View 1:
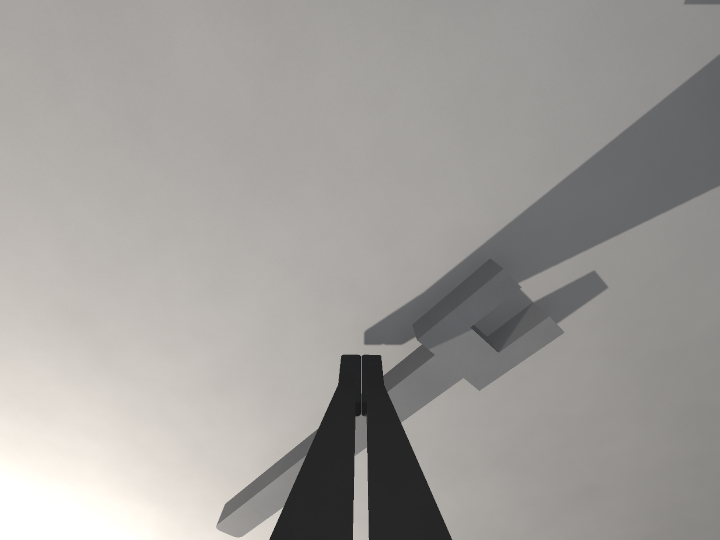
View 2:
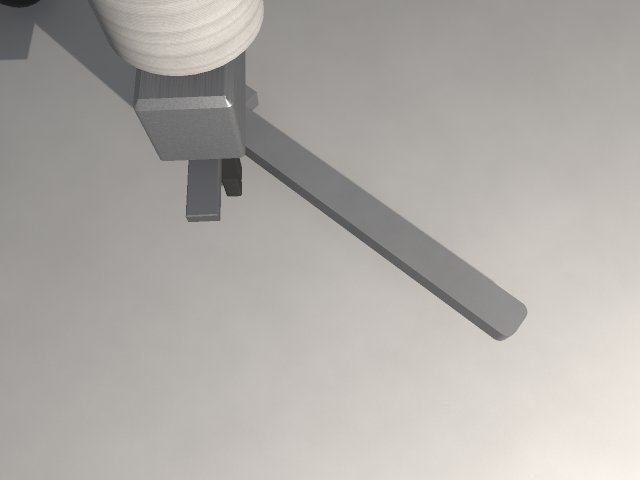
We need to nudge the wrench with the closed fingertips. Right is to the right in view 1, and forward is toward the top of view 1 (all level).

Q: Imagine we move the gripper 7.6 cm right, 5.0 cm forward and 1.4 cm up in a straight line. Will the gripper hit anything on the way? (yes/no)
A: yes
